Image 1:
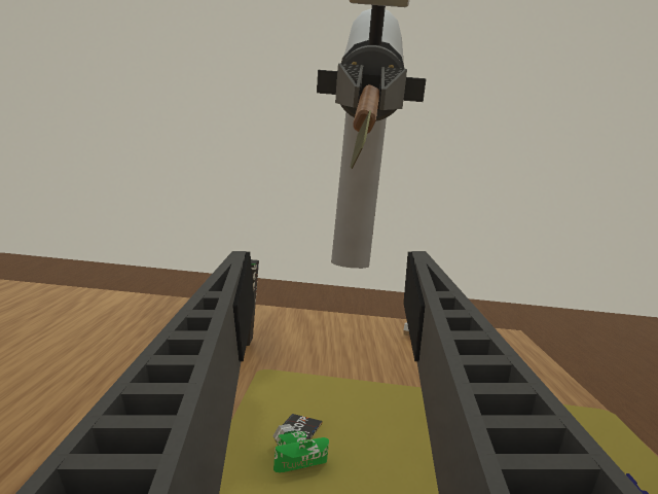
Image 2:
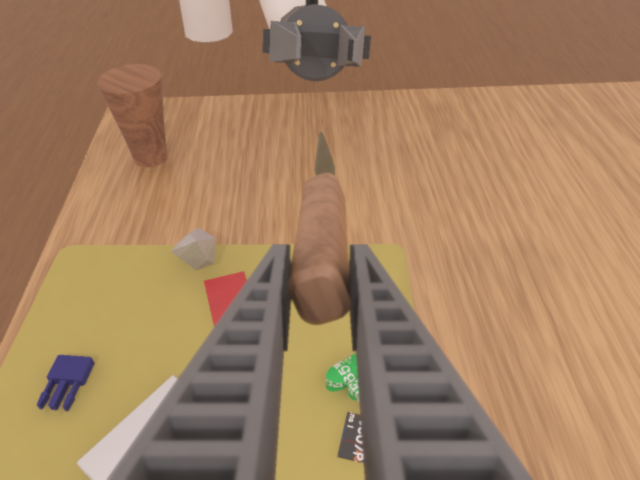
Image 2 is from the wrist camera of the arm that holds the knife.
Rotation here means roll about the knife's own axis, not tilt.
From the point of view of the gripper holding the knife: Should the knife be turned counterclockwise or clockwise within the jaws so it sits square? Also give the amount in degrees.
21° clockwise
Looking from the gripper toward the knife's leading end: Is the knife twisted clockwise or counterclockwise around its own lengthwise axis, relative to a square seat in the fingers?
counterclockwise
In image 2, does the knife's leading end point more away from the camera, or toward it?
away
